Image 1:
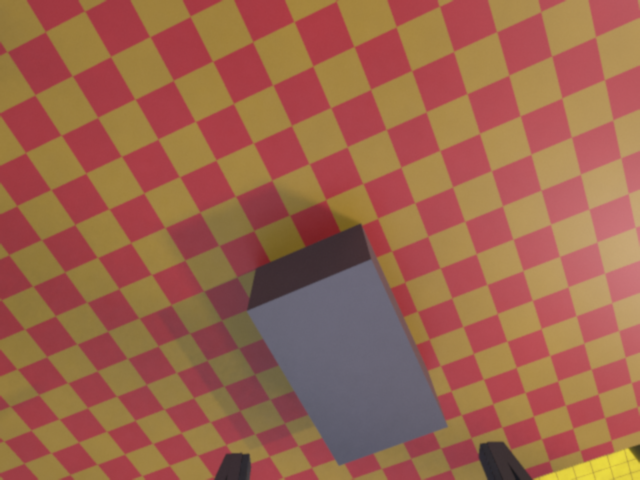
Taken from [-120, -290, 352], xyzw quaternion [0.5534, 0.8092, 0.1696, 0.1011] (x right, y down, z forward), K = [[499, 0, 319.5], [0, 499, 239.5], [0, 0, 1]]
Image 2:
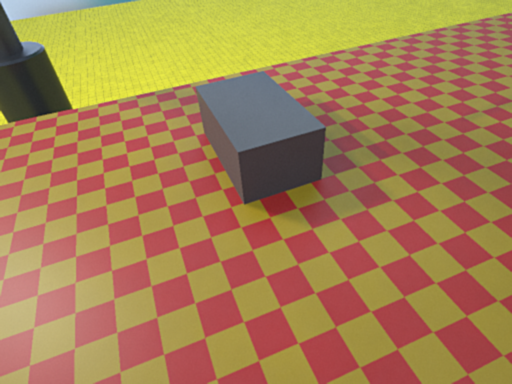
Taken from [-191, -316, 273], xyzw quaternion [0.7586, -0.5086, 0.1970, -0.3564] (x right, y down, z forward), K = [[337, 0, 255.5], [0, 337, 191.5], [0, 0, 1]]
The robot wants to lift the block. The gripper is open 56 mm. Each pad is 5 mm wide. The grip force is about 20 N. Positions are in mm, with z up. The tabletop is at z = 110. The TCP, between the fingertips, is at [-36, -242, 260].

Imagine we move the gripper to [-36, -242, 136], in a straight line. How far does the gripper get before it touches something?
All the way
